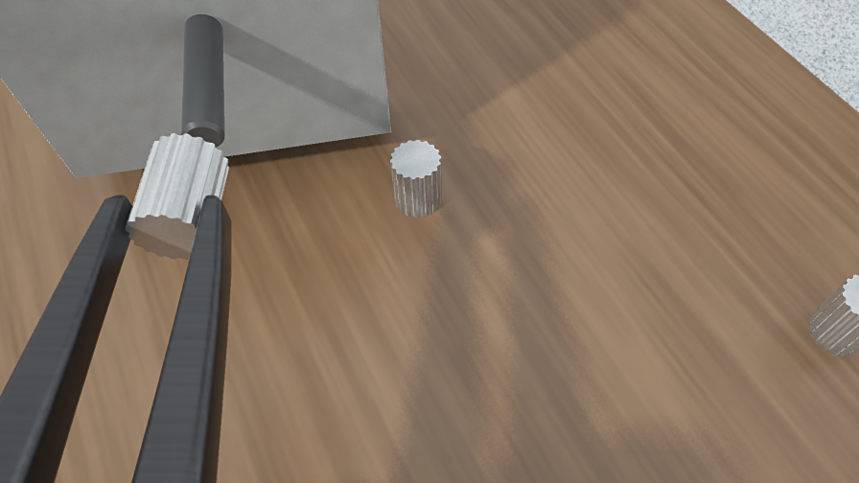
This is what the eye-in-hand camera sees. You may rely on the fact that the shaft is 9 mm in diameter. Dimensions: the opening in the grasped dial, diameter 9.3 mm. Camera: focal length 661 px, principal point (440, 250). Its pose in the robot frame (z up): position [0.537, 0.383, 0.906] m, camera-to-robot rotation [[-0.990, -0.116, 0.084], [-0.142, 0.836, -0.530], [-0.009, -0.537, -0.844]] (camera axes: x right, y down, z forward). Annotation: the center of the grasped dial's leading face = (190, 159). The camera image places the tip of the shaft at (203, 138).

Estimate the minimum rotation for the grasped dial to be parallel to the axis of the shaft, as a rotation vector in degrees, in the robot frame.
[-1, 0, 11]
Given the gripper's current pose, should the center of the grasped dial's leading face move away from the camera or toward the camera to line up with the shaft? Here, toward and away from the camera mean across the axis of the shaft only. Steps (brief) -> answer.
Leading end at (190, 159), shaft at (203, 138)
Gap along the axis ≈ 10.1 mm
Pushed straight on, it lands at (191, 122)
Its miss has a component of 15.0 px toward the camera
Scale that way ≈ 3.28 px/mm
Offset = 15.0 / 3.28 = 4.6 mm
Final answer: away
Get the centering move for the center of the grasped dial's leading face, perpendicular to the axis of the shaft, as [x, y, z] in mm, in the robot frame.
[-0.9, -0.3, -5.1]
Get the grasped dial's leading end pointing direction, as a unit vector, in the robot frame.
[0.14, -0.99, -0.01]
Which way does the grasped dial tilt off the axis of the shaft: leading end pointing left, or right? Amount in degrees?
right, 11°
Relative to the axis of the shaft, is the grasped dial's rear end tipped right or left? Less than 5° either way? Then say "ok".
left
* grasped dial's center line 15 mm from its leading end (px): (173, 219)
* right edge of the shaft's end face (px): (220, 139)
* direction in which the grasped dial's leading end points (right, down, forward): [0.01, -0.84, 0.54]
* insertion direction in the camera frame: [-0.18, -0.83, 0.53]
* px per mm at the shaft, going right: 4.9
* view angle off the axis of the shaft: 47°
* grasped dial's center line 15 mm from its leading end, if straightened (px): (189, 218)
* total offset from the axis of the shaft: 5.2 mm
